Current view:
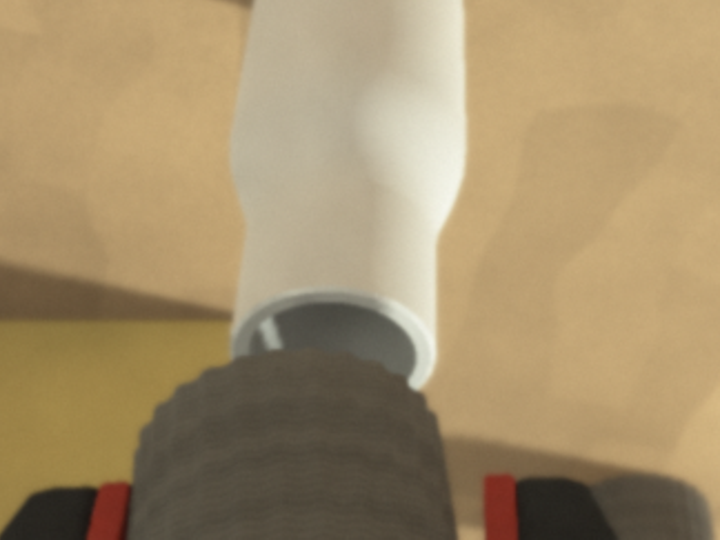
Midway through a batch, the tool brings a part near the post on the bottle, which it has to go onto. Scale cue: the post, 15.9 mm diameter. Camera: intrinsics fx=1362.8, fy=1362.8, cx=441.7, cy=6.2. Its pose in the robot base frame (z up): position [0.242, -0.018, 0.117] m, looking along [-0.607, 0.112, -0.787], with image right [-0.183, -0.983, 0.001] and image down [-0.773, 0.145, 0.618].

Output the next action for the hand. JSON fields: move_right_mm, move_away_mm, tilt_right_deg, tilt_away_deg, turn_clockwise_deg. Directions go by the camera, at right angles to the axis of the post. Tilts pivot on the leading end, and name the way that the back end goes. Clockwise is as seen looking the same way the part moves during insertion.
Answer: {"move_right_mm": 2.5, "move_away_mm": -2.1, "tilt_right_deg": -7, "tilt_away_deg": 7, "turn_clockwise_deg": 0}
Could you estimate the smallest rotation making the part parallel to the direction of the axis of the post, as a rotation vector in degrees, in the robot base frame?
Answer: [-8, -4, 0]
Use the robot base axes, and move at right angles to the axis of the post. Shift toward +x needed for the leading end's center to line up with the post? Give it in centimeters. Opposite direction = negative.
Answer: +0.1
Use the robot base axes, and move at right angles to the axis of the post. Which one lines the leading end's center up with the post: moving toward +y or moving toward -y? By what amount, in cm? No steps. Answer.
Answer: 0.3 cm -y
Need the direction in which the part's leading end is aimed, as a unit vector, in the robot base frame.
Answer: [-0.08, 0.15, -0.99]
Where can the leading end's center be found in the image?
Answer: (290, 457)
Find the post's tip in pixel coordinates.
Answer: (332, 356)
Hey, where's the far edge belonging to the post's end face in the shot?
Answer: (326, 418)
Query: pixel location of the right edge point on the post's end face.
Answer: (434, 363)
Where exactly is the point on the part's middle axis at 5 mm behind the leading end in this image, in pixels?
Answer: (292, 514)
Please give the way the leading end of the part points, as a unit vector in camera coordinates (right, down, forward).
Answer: [-0.13, -0.53, 0.84]
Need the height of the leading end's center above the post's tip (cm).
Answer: 0.8
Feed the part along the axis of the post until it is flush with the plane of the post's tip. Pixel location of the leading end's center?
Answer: (298, 371)
